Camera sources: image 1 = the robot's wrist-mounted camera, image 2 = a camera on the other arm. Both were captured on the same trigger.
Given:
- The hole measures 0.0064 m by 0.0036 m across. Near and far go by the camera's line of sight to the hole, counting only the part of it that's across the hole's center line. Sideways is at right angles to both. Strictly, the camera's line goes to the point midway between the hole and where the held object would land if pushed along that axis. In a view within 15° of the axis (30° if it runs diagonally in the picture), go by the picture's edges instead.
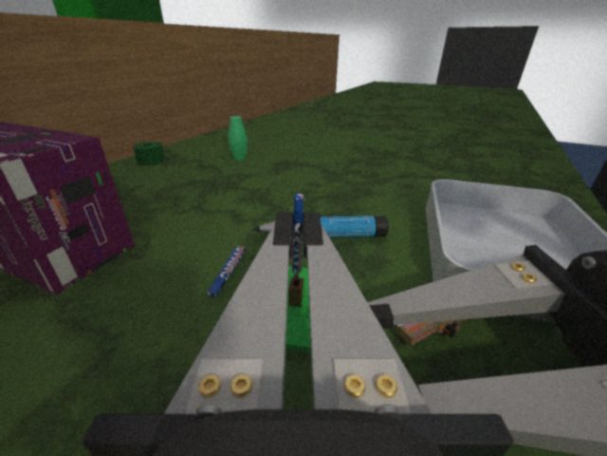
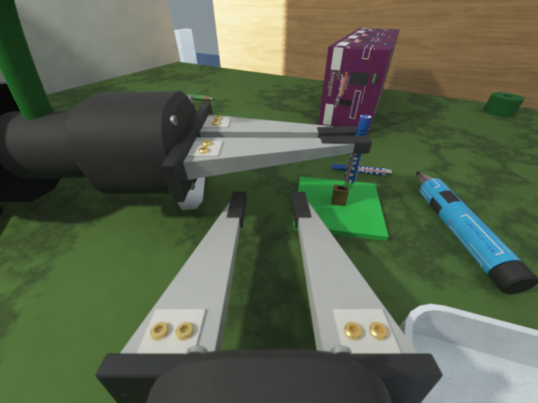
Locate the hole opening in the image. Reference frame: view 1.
(296, 282)
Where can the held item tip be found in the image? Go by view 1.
(296, 276)
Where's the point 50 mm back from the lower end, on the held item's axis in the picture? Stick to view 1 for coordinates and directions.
(298, 198)
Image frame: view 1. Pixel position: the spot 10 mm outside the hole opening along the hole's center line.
(296, 269)
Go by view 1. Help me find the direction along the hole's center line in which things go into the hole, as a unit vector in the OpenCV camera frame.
[0.00, 0.86, 0.51]
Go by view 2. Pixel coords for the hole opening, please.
(341, 187)
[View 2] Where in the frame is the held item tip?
(347, 186)
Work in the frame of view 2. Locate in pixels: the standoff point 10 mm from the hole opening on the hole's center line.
(344, 176)
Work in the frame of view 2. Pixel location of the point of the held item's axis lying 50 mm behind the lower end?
(365, 118)
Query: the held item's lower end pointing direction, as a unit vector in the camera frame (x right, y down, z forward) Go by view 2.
[0.01, 0.75, 0.66]
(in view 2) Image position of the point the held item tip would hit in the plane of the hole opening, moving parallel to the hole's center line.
(347, 188)
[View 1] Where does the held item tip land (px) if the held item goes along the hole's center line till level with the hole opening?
(296, 277)
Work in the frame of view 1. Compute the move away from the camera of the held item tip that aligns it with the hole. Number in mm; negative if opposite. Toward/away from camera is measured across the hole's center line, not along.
-4.3
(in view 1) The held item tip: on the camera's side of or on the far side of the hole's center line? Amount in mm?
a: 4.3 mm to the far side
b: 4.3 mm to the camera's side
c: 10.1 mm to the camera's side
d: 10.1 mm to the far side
a
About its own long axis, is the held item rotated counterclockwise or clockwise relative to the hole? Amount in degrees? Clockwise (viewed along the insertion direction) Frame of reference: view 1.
Can't tell exactly from this view: somewhere between 8° clockwise and 21° counterclockwise. A closer look or another angle would help.
